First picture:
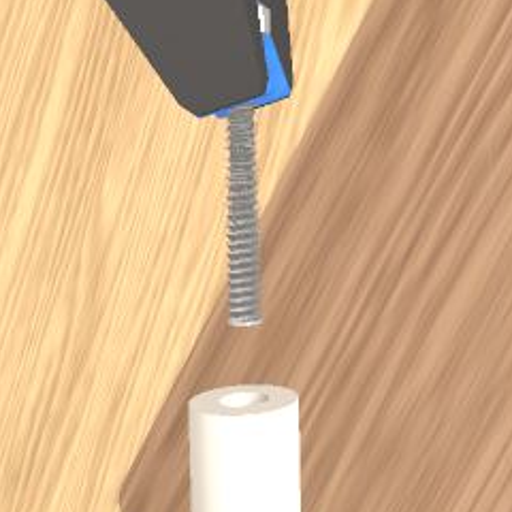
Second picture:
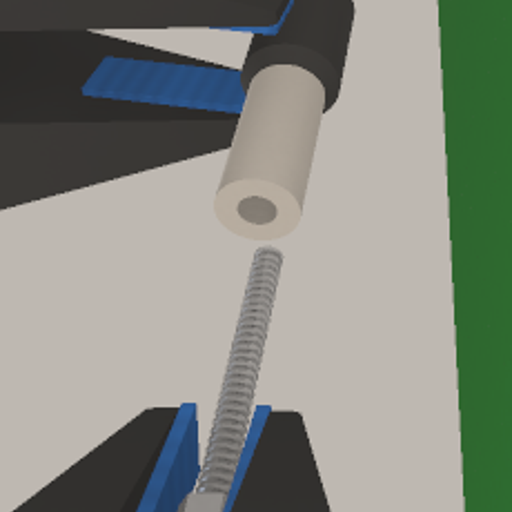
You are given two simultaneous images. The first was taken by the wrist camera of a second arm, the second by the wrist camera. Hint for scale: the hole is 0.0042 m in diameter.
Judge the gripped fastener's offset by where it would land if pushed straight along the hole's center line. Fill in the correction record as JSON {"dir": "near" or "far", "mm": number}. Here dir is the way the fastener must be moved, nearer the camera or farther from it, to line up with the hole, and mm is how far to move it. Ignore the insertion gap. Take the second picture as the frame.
{"dir": "far", "mm": 0.9}
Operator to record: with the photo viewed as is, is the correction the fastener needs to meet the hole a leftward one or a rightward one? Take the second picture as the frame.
Leftward
